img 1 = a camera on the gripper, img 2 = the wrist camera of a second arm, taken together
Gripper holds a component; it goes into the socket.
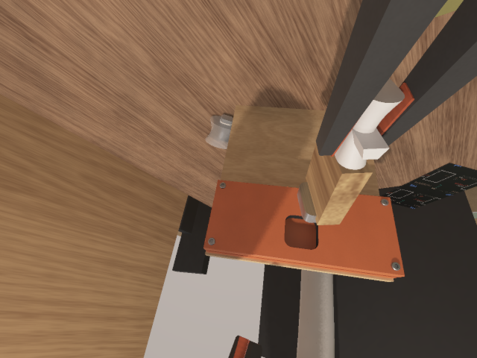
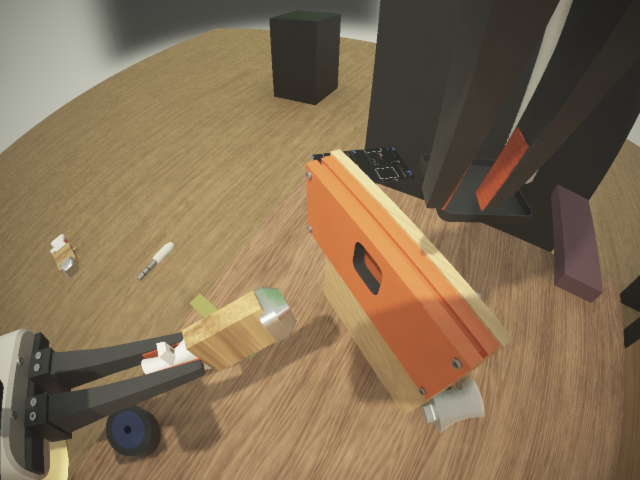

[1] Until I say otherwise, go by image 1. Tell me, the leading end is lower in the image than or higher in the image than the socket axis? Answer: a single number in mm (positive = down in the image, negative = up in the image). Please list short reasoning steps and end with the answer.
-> Leading end at (316, 210), socket at (301, 231)
Gap along the axis ≈ 44.6 mm
Pushed straight in, it lands at (301, 231)
Its miss has a component of 0.1 px down in the image
Scale that way ≈ 1.33 px/mm
Offset = 0.1 / 1.33 = 0.1 mm
=> +0.1
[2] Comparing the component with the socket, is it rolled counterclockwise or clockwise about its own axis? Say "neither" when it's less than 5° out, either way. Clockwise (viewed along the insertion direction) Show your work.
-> Across its leading end, its midline runs from (303, 211) to (328, 210)
Matched to the socket, that would run from (303, 209) to (329, 212)
So it's rolled about 10° counterclockwise
=> Counterclockwise
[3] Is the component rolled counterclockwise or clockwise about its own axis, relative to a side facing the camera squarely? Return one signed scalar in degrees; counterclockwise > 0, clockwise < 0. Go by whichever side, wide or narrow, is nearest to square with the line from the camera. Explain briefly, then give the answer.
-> Across its leading end, its midline runs from (303, 211) to (328, 210)
Square to the camera, that would run from (304, 205) to (328, 216)
So it's rolled about 32° counterclockwise
=> +32
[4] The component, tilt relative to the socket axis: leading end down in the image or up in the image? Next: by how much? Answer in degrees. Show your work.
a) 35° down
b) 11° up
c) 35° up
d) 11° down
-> Leading end at (316, 210)
50 mm back along its center line: (344, 145)
If it were straight, that would be at (349, 164)
The difference has a component of 21.3 px up in the image
At about 2.18 px/mm, that's 21.3 / 2.18 = 9.8 mm
Its tail end leans asin(9.8 / 50) = 11° that way, so its leading end points down in the image
=> d
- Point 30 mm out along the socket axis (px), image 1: (310, 218)
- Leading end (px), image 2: (287, 304)
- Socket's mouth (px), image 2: (366, 269)
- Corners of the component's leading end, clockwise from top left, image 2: (277, 286), (286, 301), (298, 322), (288, 307)
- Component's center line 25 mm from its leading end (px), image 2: (242, 329)
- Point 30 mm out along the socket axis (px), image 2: (315, 292)
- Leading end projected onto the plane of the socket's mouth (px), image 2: (366, 268)
